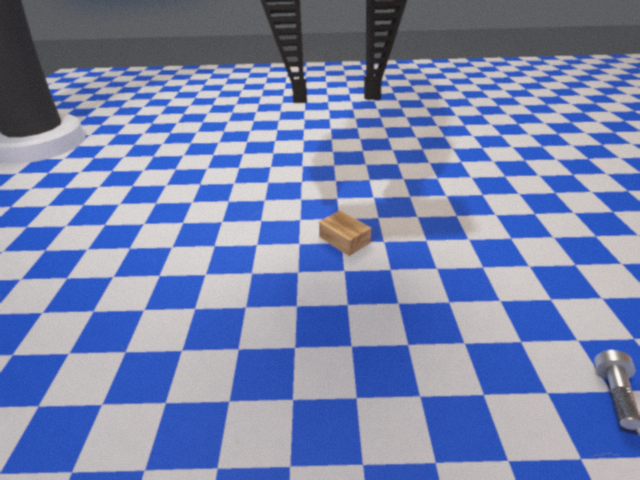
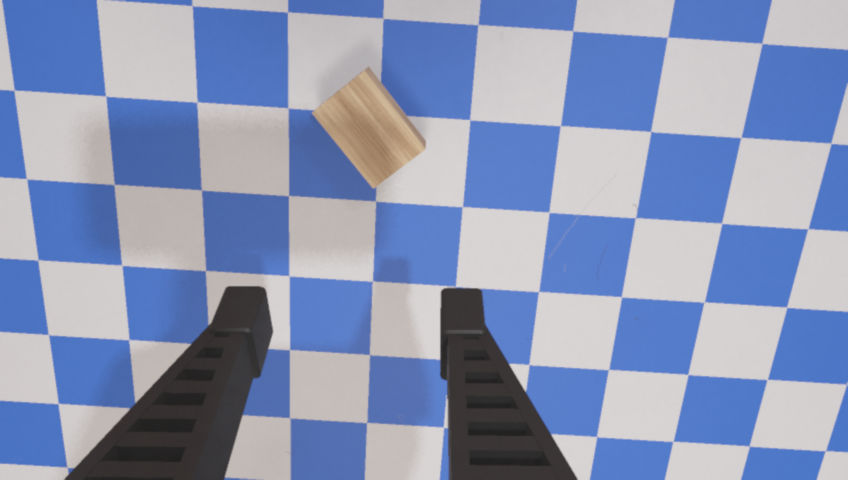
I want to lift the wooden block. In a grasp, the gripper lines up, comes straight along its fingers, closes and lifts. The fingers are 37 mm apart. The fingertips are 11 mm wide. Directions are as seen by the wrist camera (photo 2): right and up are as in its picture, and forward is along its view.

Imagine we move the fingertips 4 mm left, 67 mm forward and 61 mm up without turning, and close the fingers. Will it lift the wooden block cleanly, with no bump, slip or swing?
Yes.
